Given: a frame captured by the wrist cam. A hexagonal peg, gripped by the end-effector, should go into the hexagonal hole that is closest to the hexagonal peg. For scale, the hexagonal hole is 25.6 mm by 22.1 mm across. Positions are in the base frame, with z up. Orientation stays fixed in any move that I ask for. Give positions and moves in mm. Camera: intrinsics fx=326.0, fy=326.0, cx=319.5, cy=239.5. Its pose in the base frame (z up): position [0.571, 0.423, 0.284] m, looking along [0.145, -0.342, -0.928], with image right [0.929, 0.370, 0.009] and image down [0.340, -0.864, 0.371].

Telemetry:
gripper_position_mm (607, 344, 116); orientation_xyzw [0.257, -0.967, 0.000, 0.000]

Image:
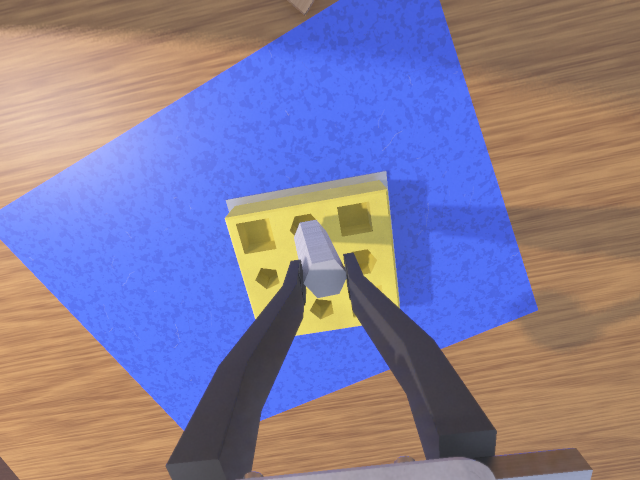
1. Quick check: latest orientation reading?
[0.257, -0.967, 0.000, 0.000]
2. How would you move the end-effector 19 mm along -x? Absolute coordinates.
(588, 344, 116)
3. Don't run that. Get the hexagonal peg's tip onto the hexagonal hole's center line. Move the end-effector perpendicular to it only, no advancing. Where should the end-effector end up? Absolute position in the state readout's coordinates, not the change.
(603, 342, 116)
